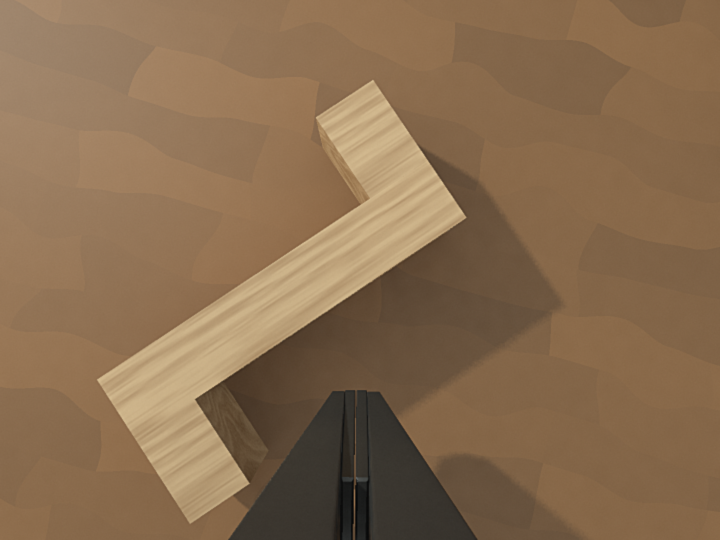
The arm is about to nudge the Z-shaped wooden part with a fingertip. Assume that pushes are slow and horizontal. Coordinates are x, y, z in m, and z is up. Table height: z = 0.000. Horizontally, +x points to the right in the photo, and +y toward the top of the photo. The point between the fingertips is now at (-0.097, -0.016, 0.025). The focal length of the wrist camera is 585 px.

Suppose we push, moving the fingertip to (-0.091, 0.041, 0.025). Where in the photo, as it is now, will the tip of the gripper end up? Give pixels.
(380, 178)

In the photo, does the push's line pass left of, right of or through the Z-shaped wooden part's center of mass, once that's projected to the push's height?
Right of it

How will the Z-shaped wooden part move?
It slides, and turns counterclockwise by about 20° (seen from above).

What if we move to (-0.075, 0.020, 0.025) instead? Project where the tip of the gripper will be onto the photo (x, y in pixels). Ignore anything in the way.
(449, 264)

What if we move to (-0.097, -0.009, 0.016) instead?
(355, 381)

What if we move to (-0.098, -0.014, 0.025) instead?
(352, 408)
